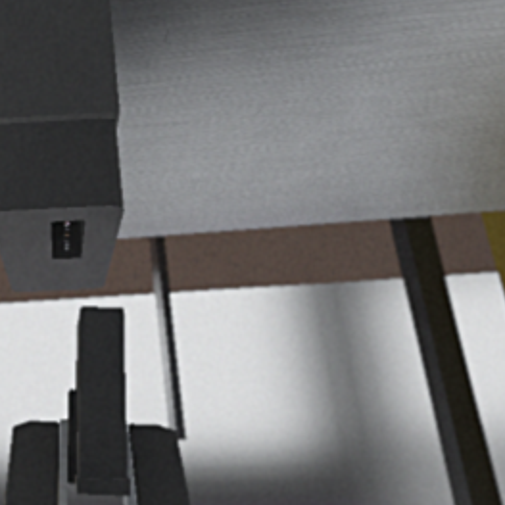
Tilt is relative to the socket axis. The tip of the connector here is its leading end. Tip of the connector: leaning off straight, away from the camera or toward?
Toward
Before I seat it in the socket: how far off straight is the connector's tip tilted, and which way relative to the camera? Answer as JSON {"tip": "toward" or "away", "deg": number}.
{"tip": "toward", "deg": 2}
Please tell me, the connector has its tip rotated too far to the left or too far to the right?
Too far to the right.
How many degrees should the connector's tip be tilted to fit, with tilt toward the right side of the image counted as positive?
-4°
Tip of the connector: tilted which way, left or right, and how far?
4° to the right
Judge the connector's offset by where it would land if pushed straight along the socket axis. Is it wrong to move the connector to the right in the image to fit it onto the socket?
Yes
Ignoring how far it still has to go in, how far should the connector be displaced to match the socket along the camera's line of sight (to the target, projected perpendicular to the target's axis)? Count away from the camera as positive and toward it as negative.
+34 mm
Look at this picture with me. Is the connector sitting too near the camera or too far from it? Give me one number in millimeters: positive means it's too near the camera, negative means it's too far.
+34 mm
